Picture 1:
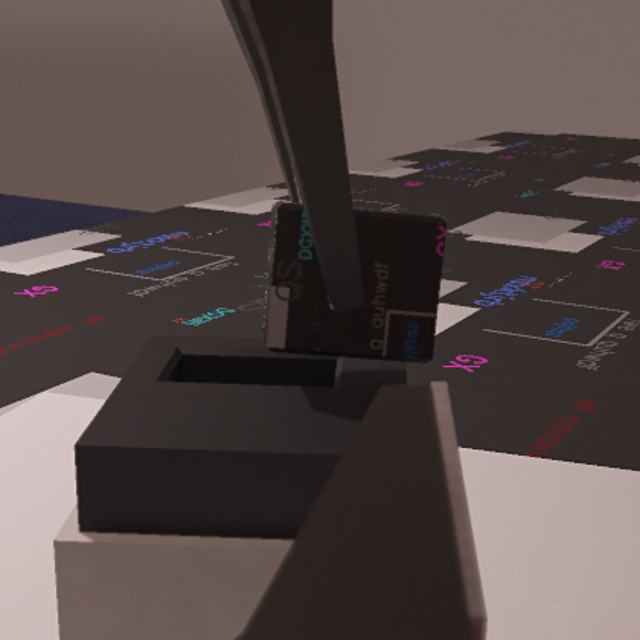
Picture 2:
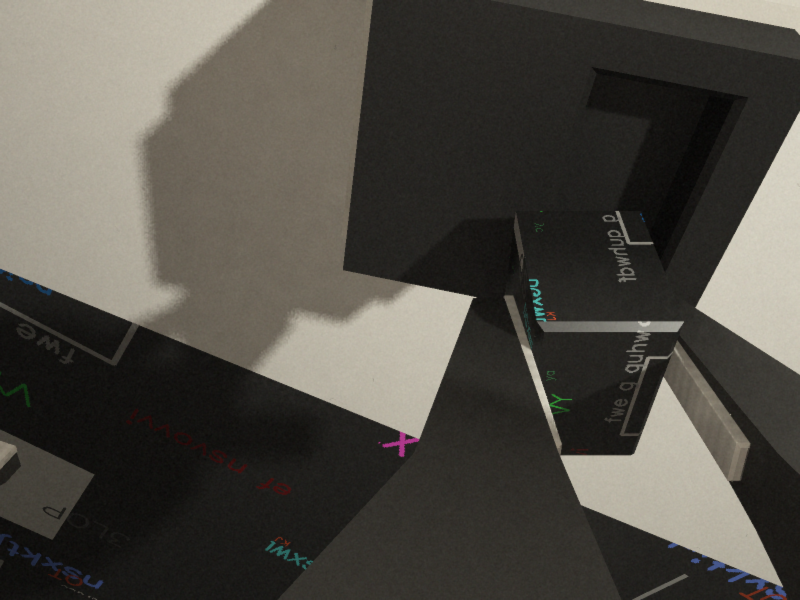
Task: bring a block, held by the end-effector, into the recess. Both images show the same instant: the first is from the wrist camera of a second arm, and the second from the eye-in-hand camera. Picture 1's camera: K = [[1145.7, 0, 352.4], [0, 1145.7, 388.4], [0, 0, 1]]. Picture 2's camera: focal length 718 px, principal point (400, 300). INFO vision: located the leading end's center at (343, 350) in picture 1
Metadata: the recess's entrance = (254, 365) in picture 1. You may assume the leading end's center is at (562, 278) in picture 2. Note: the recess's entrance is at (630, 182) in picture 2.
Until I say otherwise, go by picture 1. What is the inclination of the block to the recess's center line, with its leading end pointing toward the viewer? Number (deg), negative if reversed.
9

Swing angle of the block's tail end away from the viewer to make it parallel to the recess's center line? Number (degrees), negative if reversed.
-9

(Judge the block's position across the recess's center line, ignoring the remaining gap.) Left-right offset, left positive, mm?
-15.4 mm

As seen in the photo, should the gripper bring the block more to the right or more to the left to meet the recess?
It should bring it more to the left.

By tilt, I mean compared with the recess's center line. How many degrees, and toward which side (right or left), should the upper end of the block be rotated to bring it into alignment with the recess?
4° to the left

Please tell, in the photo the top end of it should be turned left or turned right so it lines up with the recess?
left

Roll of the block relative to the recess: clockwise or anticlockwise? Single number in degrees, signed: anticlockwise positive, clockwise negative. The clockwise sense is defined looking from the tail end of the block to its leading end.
8

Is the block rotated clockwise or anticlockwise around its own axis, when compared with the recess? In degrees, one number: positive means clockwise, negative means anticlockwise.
-8

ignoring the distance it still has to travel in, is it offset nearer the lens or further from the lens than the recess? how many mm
nearer the lens, 6.8 mm

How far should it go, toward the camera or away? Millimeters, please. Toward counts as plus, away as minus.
-6.8 mm

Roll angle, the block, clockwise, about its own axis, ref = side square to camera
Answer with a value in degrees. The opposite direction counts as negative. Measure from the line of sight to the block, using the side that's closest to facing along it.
-7
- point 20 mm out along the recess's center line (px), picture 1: (254, 253)
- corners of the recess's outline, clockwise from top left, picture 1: (182, 348), (337, 353), (333, 385), (163, 379)
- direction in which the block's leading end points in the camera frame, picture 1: [-0.09, 0.98, 0.17]
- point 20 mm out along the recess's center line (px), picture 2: (646, 260)
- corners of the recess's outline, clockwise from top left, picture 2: (597, 76), (736, 103), (658, 271), (541, 247)
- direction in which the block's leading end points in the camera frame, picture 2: [0.00, -0.69, 0.73]
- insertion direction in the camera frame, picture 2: [0.15, -0.62, 0.77]
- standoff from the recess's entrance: 5.0 mm
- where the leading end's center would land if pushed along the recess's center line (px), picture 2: (561, 259)
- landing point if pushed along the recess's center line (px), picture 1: (343, 378)

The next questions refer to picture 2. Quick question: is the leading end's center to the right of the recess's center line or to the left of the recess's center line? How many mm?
left, 11.4 mm
